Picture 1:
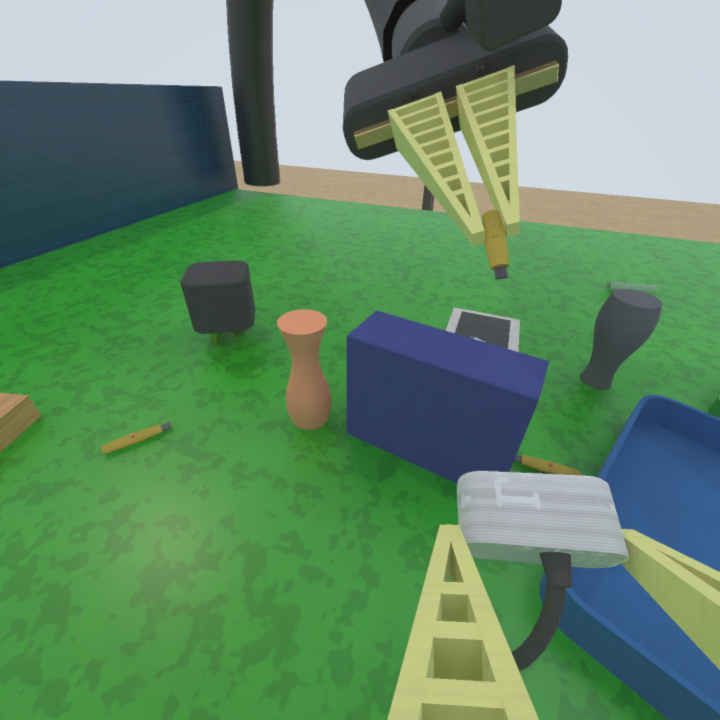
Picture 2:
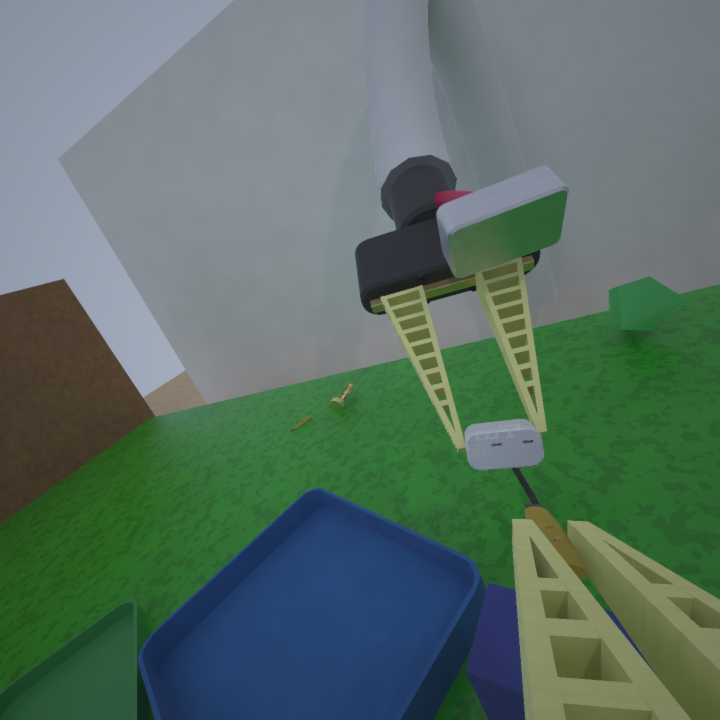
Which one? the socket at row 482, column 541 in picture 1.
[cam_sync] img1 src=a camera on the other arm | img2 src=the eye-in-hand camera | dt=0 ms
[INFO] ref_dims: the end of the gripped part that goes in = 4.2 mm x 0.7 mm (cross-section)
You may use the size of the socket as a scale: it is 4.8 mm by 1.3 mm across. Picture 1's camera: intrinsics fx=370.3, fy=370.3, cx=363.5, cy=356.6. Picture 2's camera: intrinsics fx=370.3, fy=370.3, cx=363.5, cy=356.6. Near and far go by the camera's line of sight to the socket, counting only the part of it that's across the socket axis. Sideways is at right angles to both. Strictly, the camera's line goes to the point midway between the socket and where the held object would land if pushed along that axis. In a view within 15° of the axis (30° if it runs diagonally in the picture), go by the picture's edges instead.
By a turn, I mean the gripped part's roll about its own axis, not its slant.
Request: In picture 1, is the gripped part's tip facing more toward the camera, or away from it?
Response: Toward
